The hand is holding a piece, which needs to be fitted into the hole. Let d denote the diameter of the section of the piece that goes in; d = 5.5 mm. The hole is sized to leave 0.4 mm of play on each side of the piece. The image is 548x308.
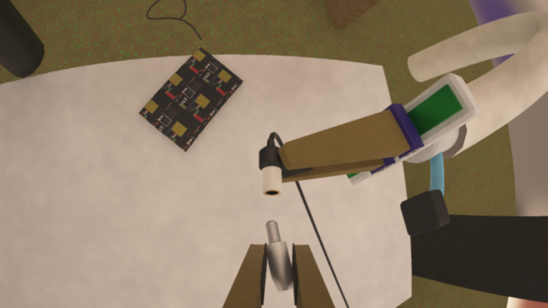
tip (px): x=270, y=221
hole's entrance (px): x=272, y=192
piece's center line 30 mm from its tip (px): x=284, y=285
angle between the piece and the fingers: 50°
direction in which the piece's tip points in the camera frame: [-0.20, -0.84, 0.50]
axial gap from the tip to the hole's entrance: 1.5 cm
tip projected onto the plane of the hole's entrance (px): x=270, y=191
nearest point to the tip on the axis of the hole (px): x=273, y=222
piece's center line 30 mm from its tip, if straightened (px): x=272, y=286
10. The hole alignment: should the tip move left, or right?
right
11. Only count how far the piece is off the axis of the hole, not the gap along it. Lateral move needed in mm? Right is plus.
1 mm
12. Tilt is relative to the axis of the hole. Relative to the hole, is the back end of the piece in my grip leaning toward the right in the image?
Yes
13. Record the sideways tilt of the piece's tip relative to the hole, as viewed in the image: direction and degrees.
Left, 9°
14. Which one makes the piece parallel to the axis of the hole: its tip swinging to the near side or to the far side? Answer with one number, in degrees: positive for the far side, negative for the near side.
-4
